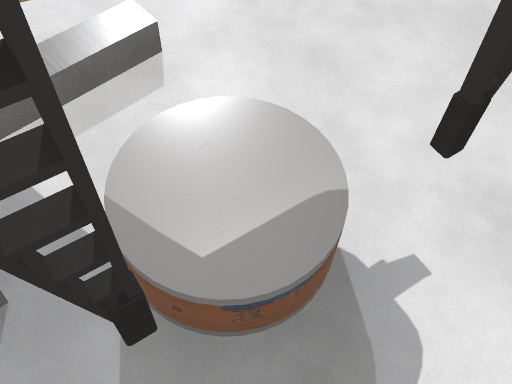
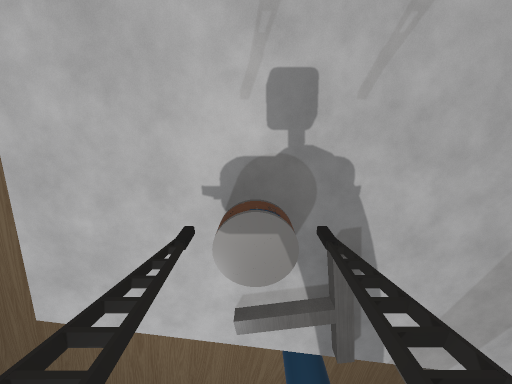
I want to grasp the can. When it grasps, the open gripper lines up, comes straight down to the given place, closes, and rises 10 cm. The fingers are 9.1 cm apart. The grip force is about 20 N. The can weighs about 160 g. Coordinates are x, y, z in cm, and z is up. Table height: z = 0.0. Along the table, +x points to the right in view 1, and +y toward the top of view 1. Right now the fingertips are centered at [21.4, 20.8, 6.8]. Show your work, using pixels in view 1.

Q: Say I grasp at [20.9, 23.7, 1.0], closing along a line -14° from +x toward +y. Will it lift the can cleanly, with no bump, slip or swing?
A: Open fingertips: [161, 210] and [392, 262]
Their height above the table: 1.0 cm
Way in: a finger hits the can at [130, 175].
Answer: No
